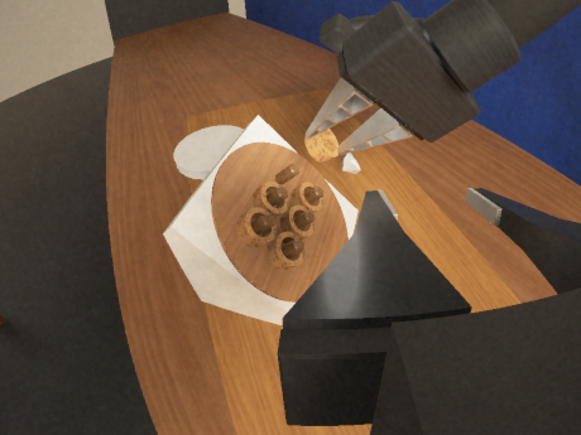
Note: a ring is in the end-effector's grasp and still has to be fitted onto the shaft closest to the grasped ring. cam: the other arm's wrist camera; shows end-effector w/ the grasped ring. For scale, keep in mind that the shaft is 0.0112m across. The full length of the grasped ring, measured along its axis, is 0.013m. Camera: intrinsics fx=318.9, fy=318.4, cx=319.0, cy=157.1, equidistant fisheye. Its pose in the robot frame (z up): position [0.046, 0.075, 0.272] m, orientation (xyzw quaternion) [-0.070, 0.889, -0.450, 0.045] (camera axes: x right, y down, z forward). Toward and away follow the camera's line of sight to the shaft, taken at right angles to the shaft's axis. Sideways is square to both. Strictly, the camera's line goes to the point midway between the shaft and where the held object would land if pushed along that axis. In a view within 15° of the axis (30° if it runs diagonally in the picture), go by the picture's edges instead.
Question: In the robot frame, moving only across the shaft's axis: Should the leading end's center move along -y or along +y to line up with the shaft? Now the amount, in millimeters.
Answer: 2.2 mm +y
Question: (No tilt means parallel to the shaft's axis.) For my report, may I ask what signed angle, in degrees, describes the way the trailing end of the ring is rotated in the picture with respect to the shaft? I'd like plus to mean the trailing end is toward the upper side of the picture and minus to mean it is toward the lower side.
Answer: -6.2°
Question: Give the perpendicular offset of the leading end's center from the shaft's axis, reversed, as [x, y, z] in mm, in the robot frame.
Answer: [-3.1, 2.2, -3.4]
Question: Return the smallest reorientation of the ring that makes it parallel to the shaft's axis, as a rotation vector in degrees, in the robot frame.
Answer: [0, 7, -1]
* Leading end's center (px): (316, 146)
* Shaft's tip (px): (295, 168)
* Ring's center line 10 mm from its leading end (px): (325, 141)
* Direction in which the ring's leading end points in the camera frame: [-0.77, 0.39, 0.51]
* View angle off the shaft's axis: 51.3 degrees
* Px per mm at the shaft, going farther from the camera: 0.7
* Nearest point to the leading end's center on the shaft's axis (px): (319, 151)
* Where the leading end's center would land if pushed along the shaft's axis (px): (292, 163)
